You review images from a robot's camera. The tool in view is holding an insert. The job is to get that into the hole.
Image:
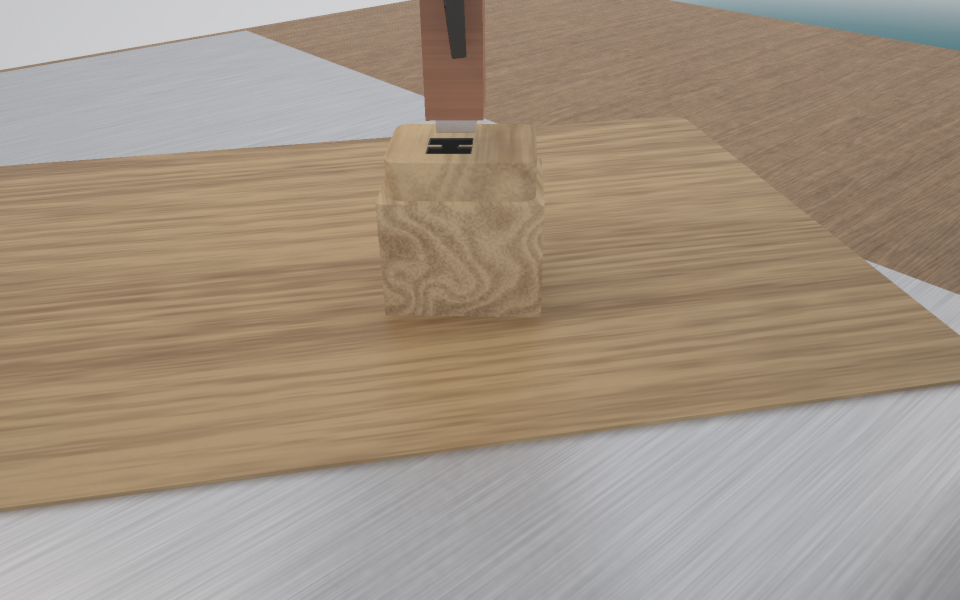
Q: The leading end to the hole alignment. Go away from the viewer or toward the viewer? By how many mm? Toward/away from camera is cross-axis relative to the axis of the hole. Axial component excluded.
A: 2.6 mm away
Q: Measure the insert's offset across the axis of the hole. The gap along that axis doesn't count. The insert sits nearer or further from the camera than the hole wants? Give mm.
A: Nearer, 2.6 mm.
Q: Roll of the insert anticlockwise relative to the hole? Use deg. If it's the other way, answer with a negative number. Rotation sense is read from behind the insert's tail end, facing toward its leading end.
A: +1
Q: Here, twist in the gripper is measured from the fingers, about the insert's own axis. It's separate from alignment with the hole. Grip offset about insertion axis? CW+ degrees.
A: +8°
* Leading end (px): (457, 126)
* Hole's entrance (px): (450, 145)
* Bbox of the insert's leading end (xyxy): [437, 120, 476, 133]
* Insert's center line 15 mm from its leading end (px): (456, 90)
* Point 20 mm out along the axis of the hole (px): (448, 98)
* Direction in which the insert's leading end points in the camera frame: [0.01, 0.85, 0.53]
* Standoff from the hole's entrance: 9.1 mm
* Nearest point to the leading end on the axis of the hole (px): (449, 124)
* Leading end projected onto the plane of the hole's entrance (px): (457, 147)
